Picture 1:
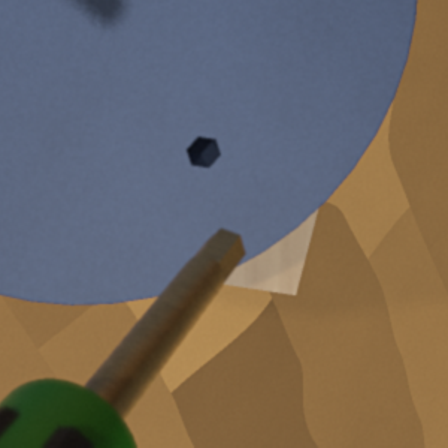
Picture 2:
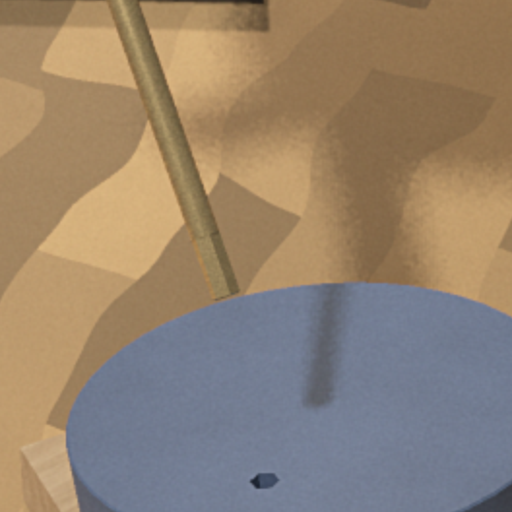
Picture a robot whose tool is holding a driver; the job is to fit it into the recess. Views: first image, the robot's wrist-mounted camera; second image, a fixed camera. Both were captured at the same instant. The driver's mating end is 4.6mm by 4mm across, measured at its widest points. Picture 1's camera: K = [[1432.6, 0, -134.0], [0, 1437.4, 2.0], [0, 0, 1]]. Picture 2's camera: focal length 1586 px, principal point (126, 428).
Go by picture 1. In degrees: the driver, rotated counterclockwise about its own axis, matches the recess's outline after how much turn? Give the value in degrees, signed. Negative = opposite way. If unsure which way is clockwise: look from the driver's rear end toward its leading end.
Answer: 1
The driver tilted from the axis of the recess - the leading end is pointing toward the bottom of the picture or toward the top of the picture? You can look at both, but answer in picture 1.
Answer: down
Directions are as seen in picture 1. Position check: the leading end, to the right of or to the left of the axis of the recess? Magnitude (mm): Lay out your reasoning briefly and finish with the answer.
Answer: Leading end at (227, 245), recess at (203, 152)
Gap along the axis ≈ 32.0 mm
Pushed straight in, it lands at (169, 149)
Its miss has a component of 34.5 px left
Scale that way ≈ 7.22 px/mm
Offset = 34.5 / 7.22 = 4.8 mm
Answer: 4.8 mm left
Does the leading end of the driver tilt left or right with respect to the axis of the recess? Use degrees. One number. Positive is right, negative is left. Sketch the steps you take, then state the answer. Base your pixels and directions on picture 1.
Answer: Leading end at (227, 245)
30 mm back along its center line: (149, 345)
If it were straight, that would be at (305, 375)
The difference has a component of 147.3 px left
At about 10.23 px/mm, that's 147.3 / 10.23 = 14.4 mm
Its rear end leans asin(14.4 / 30) = 29° that way, so its leading end points right
Answer: 29
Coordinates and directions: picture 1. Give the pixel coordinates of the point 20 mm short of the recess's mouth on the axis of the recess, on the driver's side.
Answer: (241, 209)
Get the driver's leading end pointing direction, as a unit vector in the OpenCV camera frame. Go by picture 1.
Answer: [0.47, -0.18, 0.86]
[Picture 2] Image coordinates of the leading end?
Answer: (226, 296)
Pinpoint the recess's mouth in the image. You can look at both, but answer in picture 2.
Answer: (264, 480)
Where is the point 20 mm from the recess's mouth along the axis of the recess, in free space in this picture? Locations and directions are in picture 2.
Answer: (250, 375)
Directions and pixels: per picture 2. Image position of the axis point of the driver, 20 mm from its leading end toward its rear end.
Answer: (183, 174)
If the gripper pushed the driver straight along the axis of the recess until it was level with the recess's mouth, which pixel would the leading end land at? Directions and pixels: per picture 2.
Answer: (250, 467)
